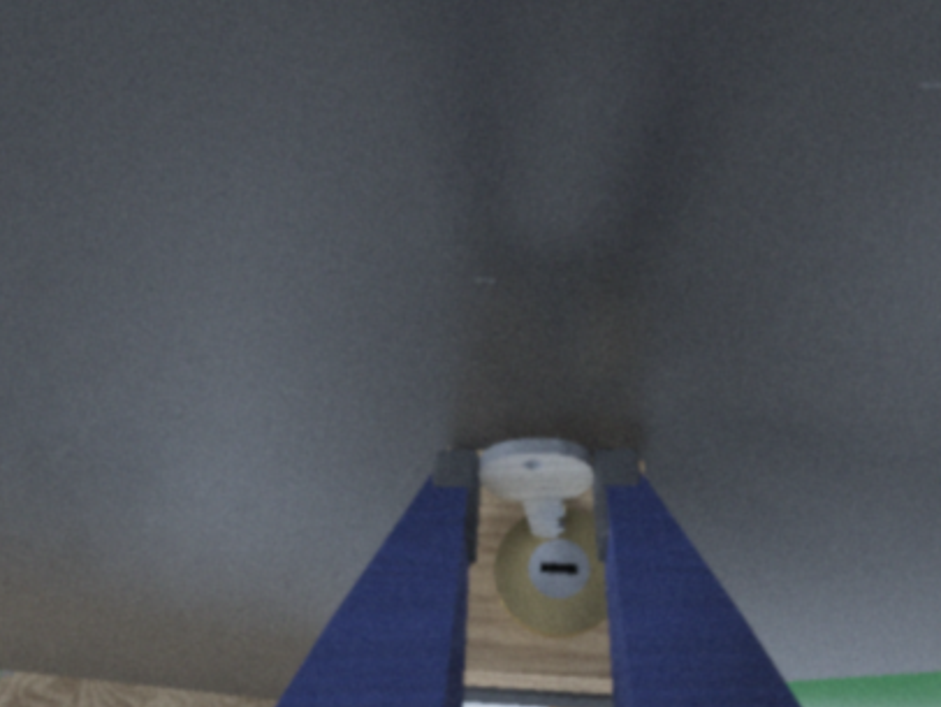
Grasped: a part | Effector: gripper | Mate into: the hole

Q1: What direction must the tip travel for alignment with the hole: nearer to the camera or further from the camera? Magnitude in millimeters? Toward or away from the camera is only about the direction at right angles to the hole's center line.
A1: 8 mm nearer

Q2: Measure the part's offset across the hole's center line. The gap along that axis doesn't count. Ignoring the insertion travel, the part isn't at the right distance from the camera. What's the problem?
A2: It's too far from the camera.

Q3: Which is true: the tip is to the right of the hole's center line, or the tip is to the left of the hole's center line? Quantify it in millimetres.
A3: 2 mm left

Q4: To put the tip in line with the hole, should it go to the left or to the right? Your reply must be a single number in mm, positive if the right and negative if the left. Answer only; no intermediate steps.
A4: +2

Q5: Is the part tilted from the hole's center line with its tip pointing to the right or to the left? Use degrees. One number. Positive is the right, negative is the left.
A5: +6

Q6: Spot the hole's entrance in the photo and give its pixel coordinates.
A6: (559, 568)

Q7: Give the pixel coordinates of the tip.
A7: (551, 533)

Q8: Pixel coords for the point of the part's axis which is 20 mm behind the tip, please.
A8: (544, 502)

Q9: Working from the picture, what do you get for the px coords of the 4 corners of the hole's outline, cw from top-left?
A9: (540, 561), (578, 564), (578, 574), (539, 572)

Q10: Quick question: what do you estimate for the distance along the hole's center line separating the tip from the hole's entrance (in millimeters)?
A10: 0

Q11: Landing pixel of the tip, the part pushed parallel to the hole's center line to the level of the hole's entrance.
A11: (551, 534)
